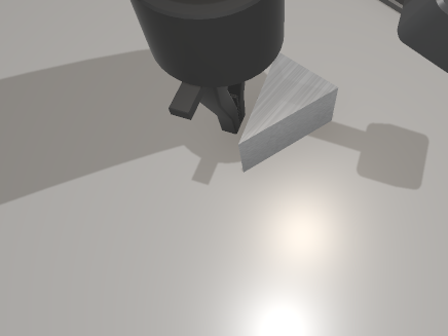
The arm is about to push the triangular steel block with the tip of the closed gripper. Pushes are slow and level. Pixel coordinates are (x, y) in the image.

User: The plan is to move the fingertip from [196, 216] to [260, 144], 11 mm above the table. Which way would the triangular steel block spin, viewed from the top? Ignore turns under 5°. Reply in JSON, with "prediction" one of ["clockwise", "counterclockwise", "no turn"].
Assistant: {"prediction": "no turn"}
